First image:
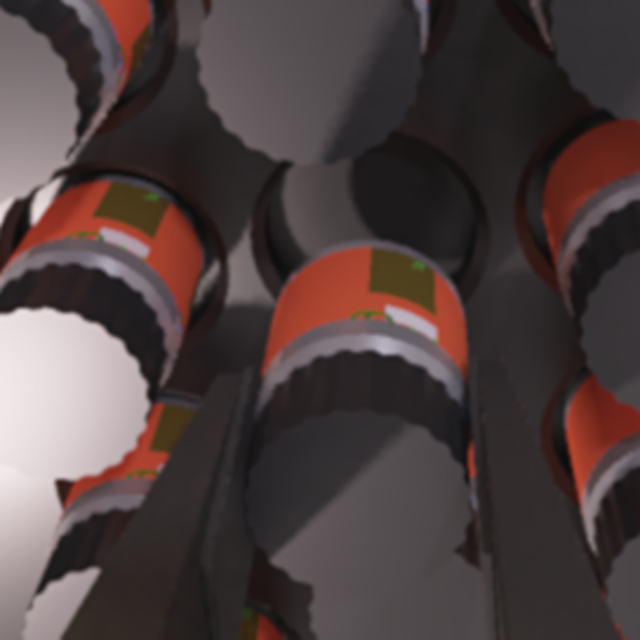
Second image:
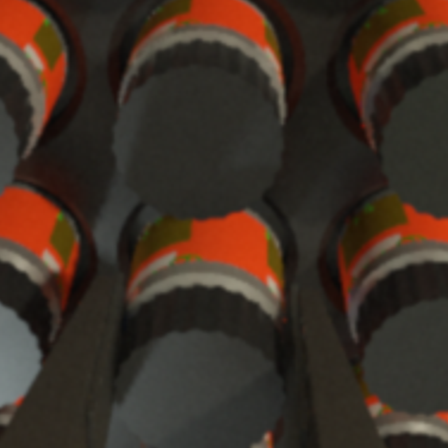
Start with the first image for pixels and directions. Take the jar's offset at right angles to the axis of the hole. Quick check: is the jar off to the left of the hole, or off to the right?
It's off to the right.
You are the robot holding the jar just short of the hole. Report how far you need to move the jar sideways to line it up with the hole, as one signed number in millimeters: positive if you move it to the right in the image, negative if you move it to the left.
-0.8 mm
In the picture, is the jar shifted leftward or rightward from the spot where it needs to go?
It's shifted rightward.
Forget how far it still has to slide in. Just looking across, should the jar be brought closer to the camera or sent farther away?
closer
